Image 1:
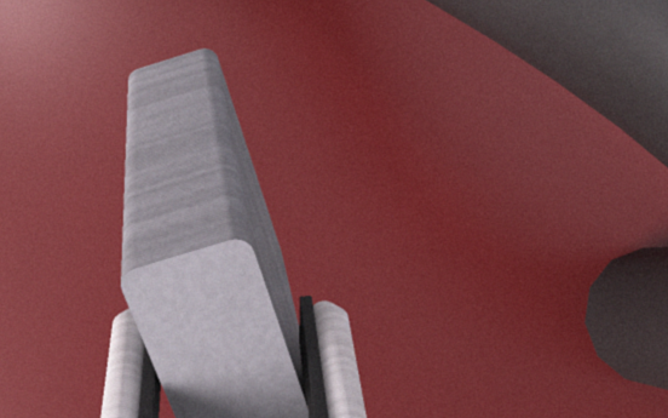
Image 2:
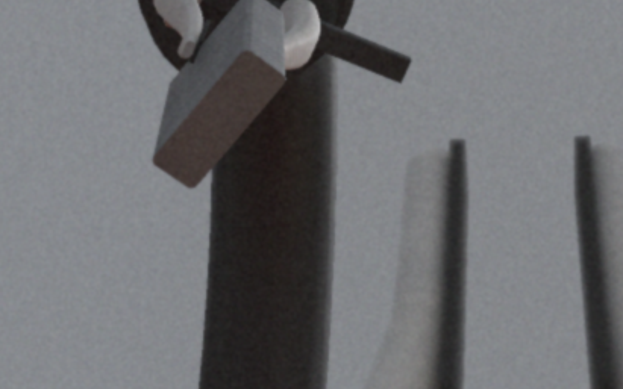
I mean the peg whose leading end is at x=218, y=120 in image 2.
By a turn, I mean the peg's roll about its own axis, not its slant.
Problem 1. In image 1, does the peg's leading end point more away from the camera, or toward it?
Away
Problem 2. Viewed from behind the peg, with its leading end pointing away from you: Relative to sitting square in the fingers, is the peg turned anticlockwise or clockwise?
Anticlockwise
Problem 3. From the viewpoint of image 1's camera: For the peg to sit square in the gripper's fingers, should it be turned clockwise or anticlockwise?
Clockwise
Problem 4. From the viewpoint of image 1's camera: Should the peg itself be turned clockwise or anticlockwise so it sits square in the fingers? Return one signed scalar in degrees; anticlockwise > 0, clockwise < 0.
-16
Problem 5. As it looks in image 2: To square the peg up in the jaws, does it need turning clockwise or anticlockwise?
Anticlockwise
